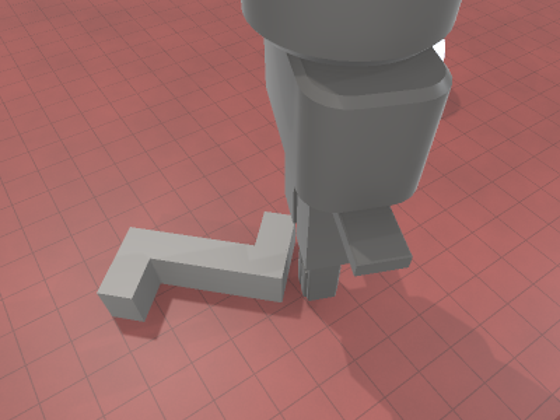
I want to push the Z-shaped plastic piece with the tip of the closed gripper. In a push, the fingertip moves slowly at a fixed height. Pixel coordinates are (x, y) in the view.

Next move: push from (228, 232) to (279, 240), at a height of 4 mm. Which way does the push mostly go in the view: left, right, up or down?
right

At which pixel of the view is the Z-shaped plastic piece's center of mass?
(206, 264)

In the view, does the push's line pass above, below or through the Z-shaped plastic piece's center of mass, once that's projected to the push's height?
Above it

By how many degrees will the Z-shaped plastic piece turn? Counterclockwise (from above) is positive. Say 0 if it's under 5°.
-11
